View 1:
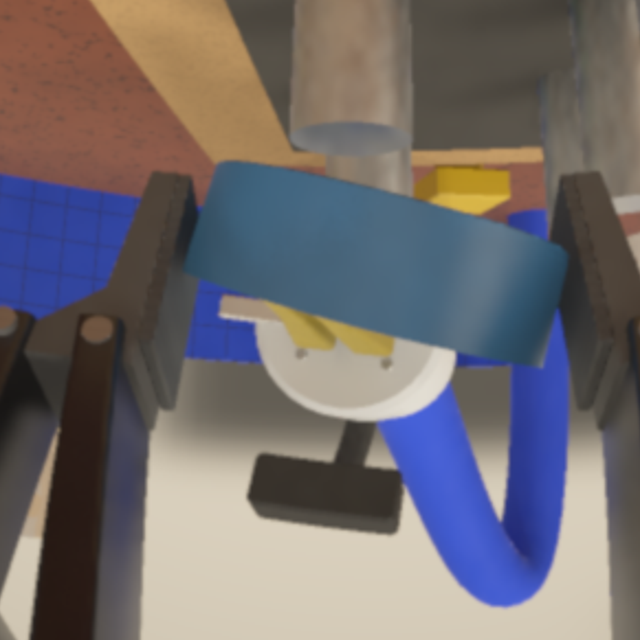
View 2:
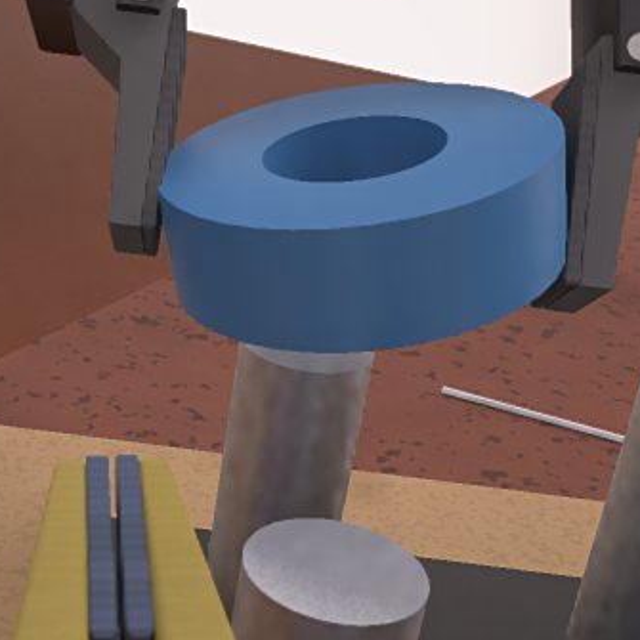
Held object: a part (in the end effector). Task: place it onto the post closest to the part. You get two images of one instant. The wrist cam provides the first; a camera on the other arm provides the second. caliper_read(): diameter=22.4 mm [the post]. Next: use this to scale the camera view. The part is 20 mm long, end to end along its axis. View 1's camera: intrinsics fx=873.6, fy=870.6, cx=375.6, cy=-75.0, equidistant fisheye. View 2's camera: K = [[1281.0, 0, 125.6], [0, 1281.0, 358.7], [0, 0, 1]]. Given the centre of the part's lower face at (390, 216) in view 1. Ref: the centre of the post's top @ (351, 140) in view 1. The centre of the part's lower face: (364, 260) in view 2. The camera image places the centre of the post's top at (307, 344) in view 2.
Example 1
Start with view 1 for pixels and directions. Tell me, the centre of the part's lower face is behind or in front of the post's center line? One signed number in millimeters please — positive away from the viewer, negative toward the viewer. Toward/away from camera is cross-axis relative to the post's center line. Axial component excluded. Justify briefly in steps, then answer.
View 1: leading end at (390, 216), post at (351, 140)
View 2: leading end at (364, 260), post at (307, 344)
Let g be the gap along the axis, d the offset away from view 1's camera, and s the offset to the right in view 1
s ≈ 7.1 mm
In view 1 it looks 13.5 mm out along the axis: 0.96 g + 0.29 d - 0.01 s = 13.5
In view 2 it looks 15.1 mm out along the axis: 0.92 g - 0.38 d + 0.03 s = 15.1
Solving: g = 15.0 mm, d = -2.9 mm
Final answer: -2.9
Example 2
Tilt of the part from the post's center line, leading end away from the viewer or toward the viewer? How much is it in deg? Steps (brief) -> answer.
If it were straight, the part would be seen about 78° from end-on
It's seen about 84° from end-on
Its rear end leans 84 - 78 = 6° away from the viewer, so its leading end points toward the viewer
Final answer: 6° toward
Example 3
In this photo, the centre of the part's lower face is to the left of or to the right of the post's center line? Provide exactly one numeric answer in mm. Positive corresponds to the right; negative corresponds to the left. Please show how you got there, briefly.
Leading end at (390, 216), post at (351, 140)
Gap along the axis ≈ 15.0 mm
Pushed straight on, it lands at (390, 135)
Its miss has a component of 39.2 px to the right
Scale that way ≈ 5.54 px/mm
Offset = 39.2 / 5.54 = 7.1 mm
Final answer: +7.1
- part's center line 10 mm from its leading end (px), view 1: (375, 271)
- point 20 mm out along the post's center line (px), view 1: (350, 247)
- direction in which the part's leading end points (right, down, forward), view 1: [0.26, -0.87, 0.41]
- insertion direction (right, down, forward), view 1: [0.00, -0.86, 0.51]
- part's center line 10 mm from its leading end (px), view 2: (359, 204)
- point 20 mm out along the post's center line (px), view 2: (326, 231)
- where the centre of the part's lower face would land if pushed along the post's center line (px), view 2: (348, 343)
